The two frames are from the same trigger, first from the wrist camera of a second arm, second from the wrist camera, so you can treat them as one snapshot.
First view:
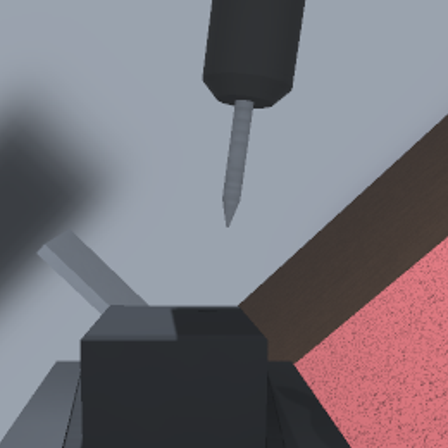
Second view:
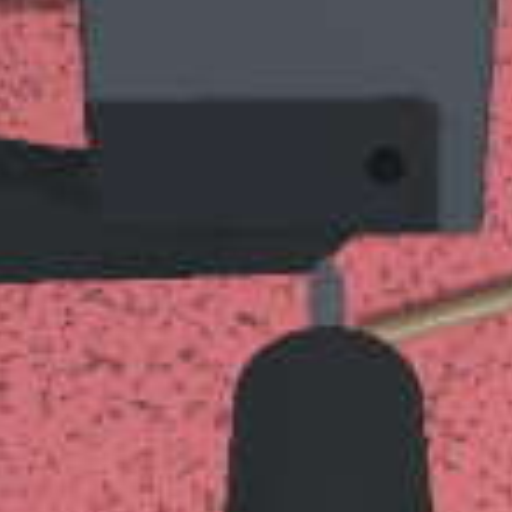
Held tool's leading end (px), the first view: (227, 227)
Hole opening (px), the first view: (207, 311)
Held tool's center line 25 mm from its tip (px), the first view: (256, 16)
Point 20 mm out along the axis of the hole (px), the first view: (208, 158)
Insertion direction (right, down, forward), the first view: [0.00, 0.98, 0.18]
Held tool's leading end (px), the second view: (327, 257)
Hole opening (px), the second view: (385, 165)
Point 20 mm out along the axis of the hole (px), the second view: (397, 280)
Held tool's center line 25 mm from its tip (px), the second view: (328, 490)
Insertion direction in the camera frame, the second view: [-0.01, -0.52, 0.86]
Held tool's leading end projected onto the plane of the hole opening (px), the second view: (326, 195)
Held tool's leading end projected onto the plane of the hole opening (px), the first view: (226, 314)
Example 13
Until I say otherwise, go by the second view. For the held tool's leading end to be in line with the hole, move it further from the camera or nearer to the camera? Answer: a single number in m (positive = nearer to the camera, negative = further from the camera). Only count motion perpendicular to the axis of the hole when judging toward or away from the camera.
0.0019
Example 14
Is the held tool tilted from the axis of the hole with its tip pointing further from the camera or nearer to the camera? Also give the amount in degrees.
Nearer, 7°
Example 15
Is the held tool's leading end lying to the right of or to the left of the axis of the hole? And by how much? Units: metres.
Left, 0.0043 m
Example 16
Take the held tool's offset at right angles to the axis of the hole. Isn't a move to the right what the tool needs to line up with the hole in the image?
Yes
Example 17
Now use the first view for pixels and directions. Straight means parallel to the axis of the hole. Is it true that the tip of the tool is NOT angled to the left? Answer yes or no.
no
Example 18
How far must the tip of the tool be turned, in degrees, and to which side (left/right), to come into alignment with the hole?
7 degrees, right
